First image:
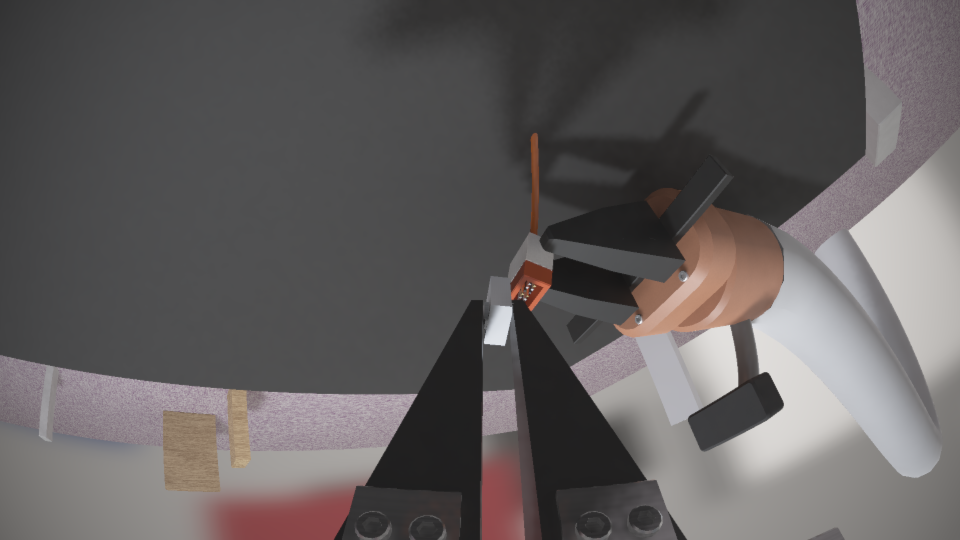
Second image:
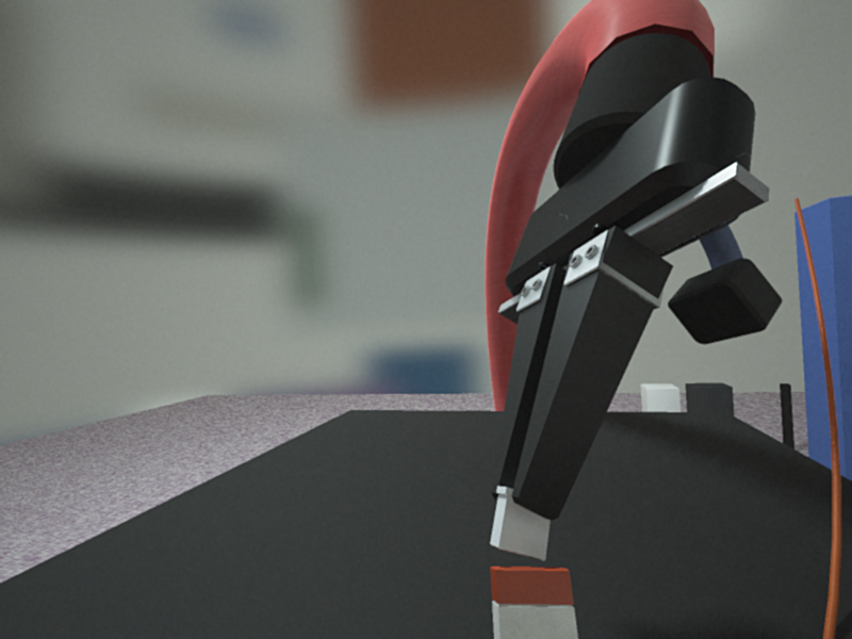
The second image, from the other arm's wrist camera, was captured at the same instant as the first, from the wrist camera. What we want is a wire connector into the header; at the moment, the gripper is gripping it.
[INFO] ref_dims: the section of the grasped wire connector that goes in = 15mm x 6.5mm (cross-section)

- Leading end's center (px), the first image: [496, 294]
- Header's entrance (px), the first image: [525, 296]
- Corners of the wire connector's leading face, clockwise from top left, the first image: [490, 275], [509, 277], [502, 311], [484, 309]
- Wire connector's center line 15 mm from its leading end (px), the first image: [498, 322]
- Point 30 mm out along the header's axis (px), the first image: [515, 367]
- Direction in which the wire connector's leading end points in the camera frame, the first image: [0.01, -0.55, 0.83]
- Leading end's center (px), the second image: [517, 552]
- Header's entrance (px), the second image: [528, 567]
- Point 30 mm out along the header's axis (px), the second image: [517, 454]
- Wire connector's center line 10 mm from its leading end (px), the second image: [522, 517]
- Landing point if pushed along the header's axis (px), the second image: [518, 565]
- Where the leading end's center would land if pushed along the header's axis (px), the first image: [498, 287]
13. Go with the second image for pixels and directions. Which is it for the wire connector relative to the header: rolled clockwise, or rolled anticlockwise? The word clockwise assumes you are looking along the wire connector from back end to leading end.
Anticlockwise
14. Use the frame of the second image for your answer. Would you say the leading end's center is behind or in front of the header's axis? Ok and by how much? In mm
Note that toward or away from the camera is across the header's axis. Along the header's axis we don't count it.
Behind, 10 mm
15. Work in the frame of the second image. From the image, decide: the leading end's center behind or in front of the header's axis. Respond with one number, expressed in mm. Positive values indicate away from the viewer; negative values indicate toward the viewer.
+10
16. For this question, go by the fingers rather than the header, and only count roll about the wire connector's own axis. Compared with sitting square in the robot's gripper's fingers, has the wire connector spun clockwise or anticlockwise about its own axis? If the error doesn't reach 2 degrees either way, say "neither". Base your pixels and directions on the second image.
Clockwise
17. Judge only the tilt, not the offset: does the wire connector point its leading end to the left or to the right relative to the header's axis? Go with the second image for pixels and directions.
Left
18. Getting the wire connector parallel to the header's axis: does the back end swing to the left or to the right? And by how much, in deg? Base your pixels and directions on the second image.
Left, 14 degrees
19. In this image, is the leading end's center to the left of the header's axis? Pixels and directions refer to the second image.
Yes
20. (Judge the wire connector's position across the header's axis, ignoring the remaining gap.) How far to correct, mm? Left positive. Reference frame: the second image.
-3 mm
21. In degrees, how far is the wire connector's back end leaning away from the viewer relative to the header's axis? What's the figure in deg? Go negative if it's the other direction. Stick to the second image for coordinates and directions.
-3
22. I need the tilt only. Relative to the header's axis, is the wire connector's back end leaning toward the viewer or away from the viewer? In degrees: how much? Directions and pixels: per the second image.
Toward, 3 degrees
